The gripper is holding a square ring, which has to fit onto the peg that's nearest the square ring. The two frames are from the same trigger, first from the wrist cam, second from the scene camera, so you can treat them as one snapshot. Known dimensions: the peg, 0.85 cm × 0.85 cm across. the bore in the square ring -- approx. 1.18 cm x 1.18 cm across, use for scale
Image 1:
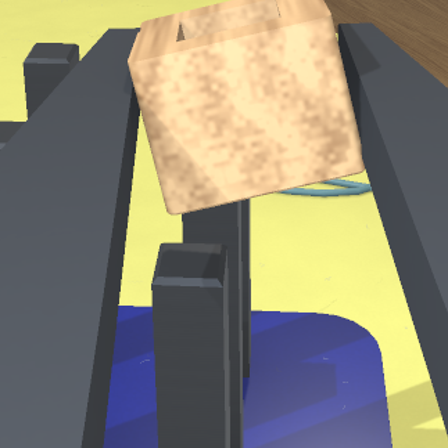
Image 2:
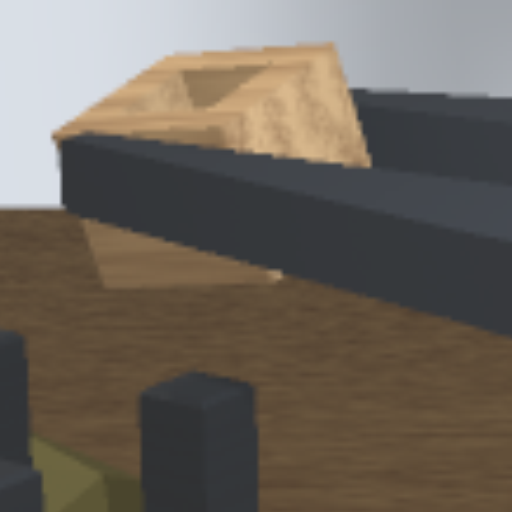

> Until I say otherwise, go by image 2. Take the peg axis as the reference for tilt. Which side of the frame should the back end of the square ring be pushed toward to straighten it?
Right
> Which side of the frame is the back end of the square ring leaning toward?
Left
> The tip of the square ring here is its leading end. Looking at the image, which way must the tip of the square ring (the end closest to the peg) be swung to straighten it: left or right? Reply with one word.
left
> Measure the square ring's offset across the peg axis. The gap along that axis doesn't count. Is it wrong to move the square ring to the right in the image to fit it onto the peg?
Yes
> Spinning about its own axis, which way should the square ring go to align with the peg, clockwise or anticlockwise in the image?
It should go clockwise.
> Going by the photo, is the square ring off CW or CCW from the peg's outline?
It's off 5° CCW.
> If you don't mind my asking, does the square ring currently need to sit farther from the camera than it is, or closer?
closer
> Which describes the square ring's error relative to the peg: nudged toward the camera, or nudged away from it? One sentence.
It's nudged away from the camera.
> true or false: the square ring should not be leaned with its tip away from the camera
true
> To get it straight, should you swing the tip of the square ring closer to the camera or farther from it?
closer
